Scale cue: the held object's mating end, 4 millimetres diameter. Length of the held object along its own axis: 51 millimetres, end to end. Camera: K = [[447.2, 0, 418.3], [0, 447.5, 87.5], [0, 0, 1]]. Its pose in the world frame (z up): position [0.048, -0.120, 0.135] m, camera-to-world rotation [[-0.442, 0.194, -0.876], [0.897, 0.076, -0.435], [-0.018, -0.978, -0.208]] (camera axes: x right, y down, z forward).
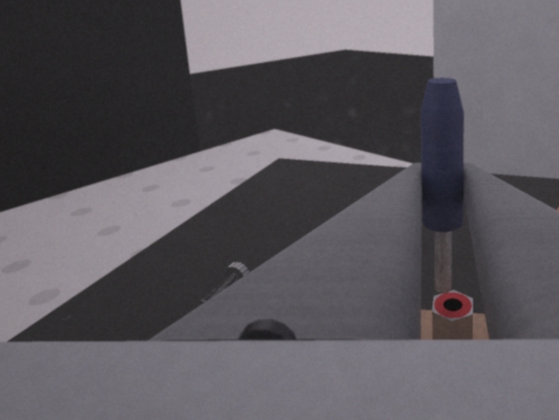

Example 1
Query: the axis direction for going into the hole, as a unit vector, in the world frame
[0.00, 0.00, -1.00]
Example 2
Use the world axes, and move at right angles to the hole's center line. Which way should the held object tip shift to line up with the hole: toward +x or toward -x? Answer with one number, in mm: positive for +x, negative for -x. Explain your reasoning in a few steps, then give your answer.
Move to the right ≈ 2.3 mm, along [-0.39, 0.92, 0.00]
Move further from the camera ≈ -0.3 mm, along [-0.92, -0.39, 0.00]
x: 2.3 × -0.39 + -0.3 × -0.92 = -0.6 mm
Answer: -0.6
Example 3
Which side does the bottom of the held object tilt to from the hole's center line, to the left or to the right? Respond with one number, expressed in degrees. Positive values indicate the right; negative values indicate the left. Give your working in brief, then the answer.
Bottom at x=443, y=289
50 mm back along its center line: x=442, y=85
If it were straight, that would be at x=441, y=85
The difference has a component of 0.5 px to the right
At about 4.64 px/mm, that's 0.5 / 4.64 = 0.1 mm
Its back end leans asin(0.1 / 50) = 0° that way
Answer: 0
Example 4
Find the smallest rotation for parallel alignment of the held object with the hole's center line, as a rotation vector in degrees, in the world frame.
[0, 0, 0]
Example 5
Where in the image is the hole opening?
x=452, y=304
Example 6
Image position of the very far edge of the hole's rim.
x=452, y=298
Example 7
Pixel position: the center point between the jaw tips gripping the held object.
x=441, y=172
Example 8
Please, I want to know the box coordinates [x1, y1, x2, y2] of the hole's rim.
[443, 298, 462, 311]
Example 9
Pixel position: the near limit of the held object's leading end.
x=443, y=293
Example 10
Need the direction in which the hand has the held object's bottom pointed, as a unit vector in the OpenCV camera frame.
[0.02, 0.98, 0.22]
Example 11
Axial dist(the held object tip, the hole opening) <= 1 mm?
no
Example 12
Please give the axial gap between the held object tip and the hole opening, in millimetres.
3.7
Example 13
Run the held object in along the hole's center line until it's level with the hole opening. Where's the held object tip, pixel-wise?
x=443, y=303
